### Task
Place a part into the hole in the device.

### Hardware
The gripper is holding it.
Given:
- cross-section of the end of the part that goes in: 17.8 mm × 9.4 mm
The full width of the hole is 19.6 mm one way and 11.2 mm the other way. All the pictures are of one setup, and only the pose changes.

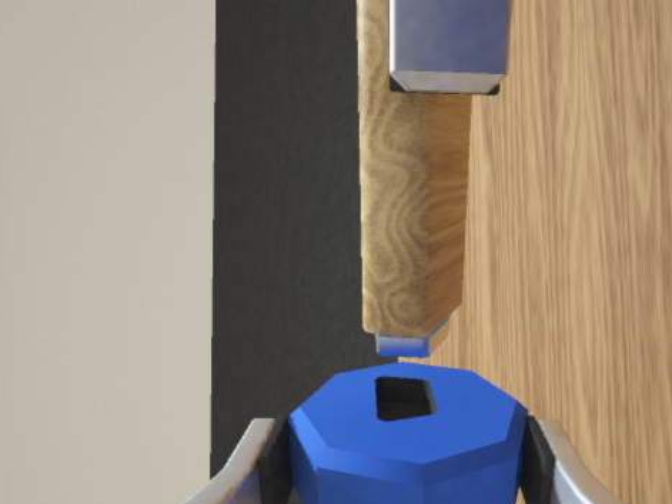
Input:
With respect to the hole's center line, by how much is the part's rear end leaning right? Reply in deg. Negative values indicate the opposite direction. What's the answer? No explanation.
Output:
0.0
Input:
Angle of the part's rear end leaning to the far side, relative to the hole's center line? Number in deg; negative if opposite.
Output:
0.0
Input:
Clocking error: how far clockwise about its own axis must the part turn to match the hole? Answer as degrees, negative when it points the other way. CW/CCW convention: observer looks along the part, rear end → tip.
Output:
-25.6
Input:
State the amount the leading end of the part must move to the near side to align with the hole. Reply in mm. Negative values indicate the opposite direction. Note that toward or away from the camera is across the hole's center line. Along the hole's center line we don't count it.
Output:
2
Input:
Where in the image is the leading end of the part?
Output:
(416, 343)
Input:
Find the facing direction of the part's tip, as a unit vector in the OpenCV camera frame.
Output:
[-0.02, 0.94, 0.35]

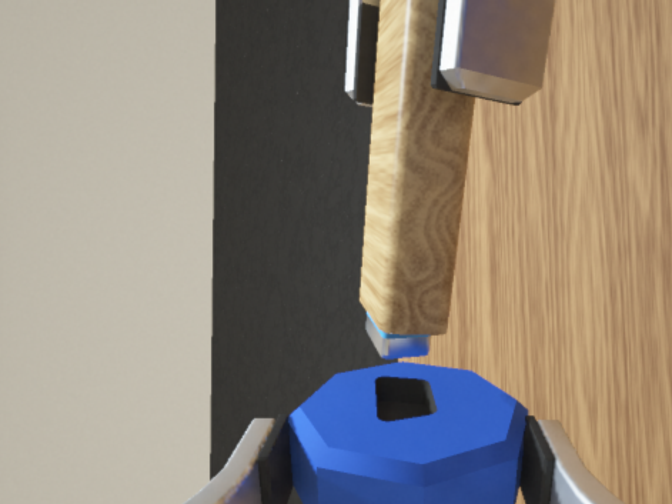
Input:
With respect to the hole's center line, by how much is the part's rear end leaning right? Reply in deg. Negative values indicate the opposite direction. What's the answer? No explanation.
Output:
4.8
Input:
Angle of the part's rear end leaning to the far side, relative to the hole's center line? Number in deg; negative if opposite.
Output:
3.3
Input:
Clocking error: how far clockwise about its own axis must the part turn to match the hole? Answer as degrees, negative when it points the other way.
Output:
8.8
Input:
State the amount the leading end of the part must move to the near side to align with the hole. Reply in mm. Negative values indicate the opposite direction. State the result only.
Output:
1
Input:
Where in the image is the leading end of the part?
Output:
(397, 344)
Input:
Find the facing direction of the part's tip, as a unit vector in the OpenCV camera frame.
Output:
[-0.10, 0.95, 0.29]
